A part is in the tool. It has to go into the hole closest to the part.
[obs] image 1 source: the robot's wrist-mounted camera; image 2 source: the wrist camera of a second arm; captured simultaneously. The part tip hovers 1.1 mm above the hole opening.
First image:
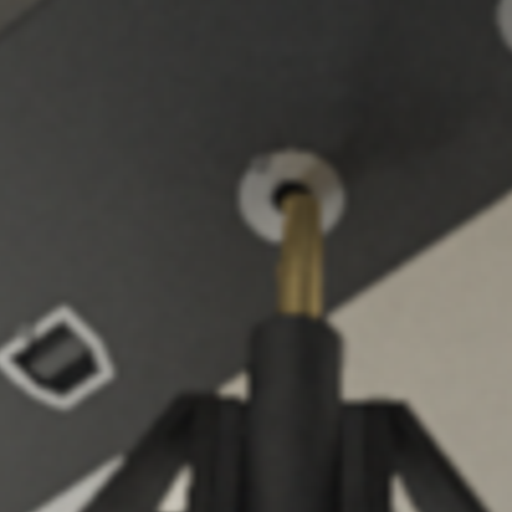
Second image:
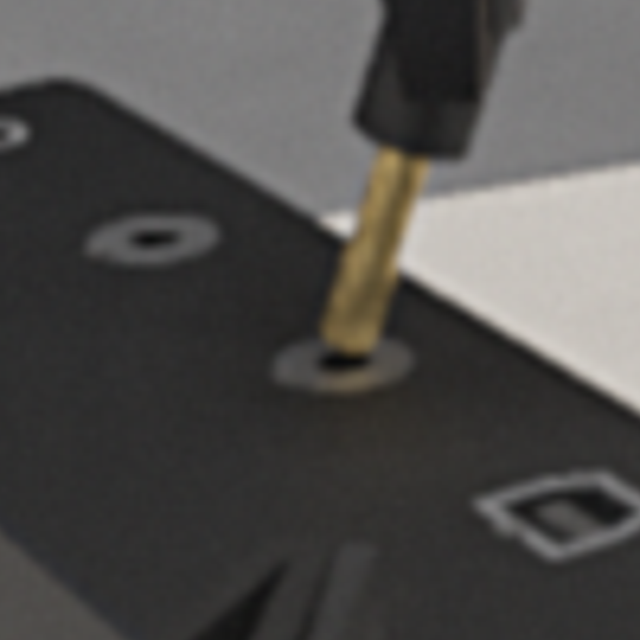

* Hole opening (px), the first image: (291, 197)
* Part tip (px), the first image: (303, 202)
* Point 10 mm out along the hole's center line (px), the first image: (289, 245)
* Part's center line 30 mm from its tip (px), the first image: (291, 446)
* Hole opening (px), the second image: (344, 362)
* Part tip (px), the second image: (345, 342)
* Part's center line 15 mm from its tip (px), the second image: (399, 169)
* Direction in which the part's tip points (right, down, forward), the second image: [-0.33, 0.86, 0.40]
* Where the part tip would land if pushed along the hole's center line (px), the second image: (346, 356)
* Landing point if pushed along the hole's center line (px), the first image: (303, 197)

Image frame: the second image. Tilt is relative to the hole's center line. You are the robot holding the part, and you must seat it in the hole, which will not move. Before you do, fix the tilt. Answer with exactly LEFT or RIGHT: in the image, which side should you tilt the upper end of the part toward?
LEFT

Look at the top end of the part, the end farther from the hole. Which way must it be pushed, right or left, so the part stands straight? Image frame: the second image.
Left

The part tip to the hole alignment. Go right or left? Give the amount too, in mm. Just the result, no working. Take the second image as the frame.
Left, 0.2 mm

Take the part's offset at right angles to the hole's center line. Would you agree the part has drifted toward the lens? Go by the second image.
No

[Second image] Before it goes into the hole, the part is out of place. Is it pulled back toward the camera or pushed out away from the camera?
Pushed out

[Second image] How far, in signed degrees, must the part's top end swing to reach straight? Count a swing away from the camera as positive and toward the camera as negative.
+6°

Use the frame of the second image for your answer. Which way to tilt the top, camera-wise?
Away from the camera.
